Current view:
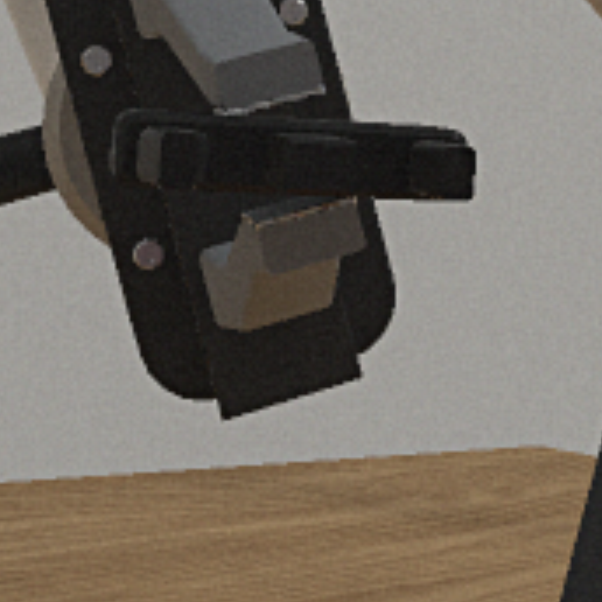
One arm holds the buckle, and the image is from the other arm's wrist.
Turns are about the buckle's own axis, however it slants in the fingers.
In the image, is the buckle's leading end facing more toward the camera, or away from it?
toward
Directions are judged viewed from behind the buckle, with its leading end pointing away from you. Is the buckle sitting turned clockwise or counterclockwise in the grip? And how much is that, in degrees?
19 degrees counterclockwise
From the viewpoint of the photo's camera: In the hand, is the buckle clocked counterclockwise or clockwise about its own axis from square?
clockwise
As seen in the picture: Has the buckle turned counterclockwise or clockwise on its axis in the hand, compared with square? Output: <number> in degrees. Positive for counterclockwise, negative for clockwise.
-19
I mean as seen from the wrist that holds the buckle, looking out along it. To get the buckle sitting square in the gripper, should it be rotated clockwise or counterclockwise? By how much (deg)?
19 degrees clockwise
